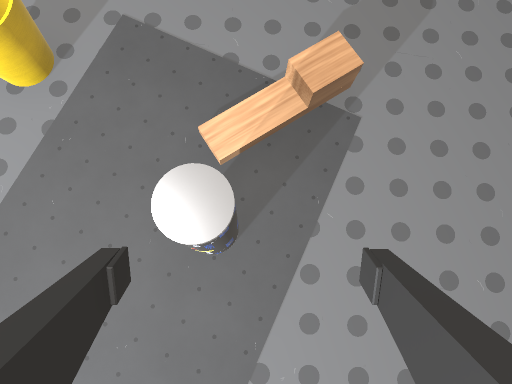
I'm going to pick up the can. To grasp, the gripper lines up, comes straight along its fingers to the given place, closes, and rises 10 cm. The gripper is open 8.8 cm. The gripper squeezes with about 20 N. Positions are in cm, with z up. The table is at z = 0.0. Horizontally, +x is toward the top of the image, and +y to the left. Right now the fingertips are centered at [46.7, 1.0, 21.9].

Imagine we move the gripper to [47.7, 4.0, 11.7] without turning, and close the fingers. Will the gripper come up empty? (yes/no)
yes

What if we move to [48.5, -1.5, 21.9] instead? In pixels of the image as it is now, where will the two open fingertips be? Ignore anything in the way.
[197, 217] and [419, 218]

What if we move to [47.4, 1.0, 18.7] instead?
[152, 251] and [338, 252]
